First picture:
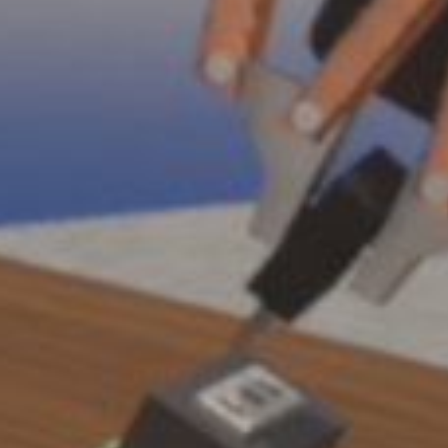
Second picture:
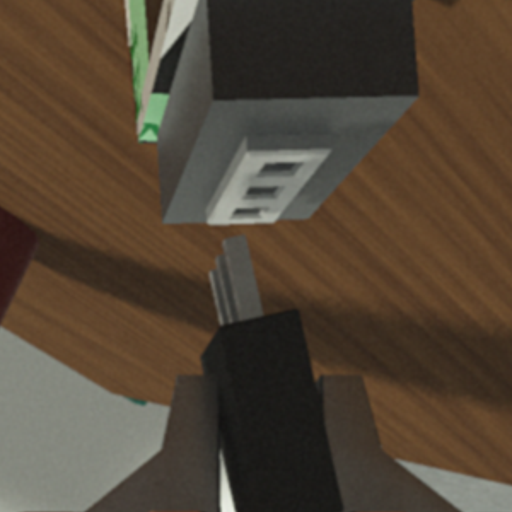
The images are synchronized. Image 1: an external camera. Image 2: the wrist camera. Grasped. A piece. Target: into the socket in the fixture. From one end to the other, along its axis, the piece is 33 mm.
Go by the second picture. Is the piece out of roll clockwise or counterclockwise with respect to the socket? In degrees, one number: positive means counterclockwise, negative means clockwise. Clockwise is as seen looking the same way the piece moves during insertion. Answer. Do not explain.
5
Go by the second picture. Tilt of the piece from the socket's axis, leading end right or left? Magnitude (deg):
Left, 9°
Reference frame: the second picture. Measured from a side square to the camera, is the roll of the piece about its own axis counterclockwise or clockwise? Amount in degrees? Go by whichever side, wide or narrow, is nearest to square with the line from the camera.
Clockwise, 9°
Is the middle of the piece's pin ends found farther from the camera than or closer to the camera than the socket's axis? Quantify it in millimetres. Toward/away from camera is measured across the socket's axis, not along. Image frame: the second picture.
Closer, 1 mm
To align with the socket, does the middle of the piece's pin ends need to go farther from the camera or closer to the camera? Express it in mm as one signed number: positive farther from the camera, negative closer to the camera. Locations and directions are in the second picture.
1
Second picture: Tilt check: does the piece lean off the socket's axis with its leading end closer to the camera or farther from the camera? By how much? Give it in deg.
Closer, 3°
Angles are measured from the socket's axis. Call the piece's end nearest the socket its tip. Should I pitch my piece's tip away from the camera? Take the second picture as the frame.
Yes.
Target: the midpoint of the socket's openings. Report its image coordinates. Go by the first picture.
(252, 396)
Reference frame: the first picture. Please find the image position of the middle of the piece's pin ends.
(249, 334)
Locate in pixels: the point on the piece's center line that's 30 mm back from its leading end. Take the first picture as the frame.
(369, 192)
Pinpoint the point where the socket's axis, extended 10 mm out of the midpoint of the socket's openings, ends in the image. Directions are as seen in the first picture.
(284, 342)
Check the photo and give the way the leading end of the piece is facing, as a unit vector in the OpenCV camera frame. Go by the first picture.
[-0.62, 0.75, 0.24]
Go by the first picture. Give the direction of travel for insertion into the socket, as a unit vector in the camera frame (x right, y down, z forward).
[-0.50, 0.85, 0.19]
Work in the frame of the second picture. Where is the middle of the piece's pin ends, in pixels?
(225, 255)
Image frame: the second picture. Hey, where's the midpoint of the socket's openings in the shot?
(263, 193)
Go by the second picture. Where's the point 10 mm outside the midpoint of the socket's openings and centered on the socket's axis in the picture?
(268, 272)
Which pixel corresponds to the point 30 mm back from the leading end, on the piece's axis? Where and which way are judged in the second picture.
(279, 494)
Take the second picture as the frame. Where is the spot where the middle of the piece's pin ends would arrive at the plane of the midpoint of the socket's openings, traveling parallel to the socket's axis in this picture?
(221, 193)
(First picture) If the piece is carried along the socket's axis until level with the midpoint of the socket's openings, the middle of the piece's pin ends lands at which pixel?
(225, 376)
